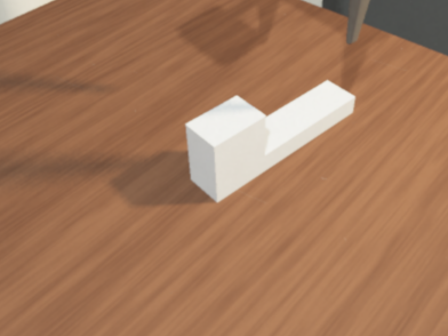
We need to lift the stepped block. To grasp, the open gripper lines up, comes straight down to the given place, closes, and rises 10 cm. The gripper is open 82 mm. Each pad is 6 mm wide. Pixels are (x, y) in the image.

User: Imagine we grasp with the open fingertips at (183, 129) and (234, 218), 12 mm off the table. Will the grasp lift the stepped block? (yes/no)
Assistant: yes
